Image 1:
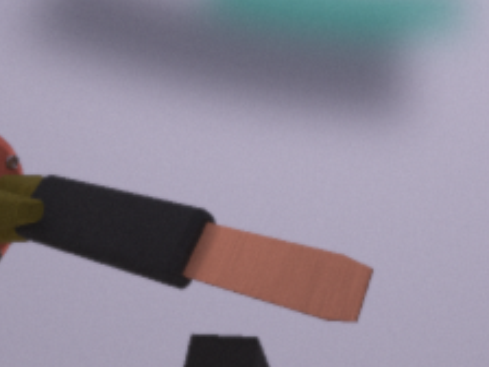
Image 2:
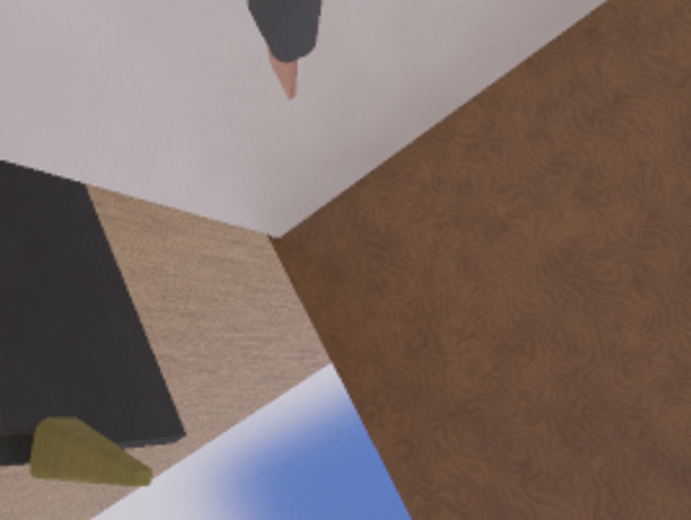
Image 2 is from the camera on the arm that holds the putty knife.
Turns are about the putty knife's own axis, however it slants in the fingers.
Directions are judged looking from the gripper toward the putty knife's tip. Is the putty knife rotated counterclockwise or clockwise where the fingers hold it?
Counterclockwise

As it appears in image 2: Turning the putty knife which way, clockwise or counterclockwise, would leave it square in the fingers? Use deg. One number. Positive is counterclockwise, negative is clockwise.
-27

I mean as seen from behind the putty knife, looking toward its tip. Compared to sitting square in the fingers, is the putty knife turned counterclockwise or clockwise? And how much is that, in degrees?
Counterclockwise, 27 degrees

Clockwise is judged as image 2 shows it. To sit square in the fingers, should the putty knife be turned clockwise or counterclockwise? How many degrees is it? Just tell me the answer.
Clockwise, 27 degrees
